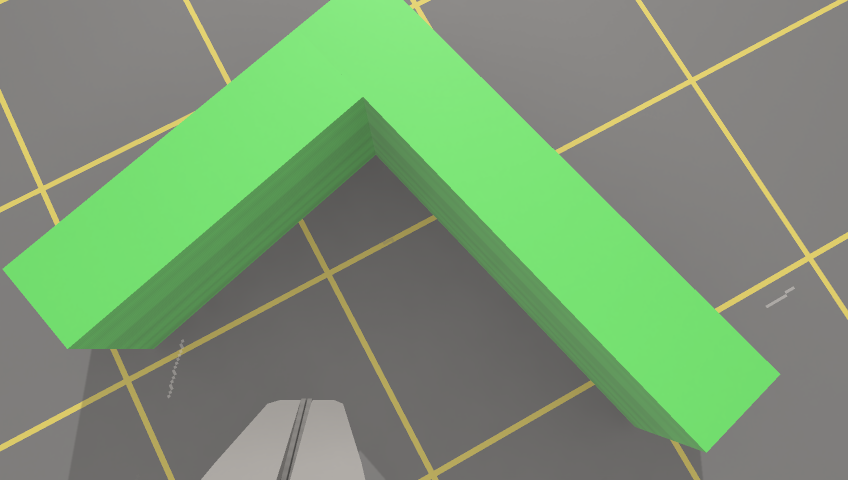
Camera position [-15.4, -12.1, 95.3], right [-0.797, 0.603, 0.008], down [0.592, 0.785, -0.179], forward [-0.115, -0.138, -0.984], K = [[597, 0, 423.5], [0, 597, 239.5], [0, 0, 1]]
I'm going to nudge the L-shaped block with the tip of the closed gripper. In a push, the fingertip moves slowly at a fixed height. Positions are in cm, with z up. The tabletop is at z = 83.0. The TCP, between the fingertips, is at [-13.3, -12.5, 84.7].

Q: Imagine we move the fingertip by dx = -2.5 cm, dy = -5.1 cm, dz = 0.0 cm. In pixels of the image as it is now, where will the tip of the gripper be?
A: [260, 100]

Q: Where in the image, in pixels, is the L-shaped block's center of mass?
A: [397, 209]

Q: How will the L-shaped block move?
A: It slides, and turns clockwise by about 20° (seen from above).
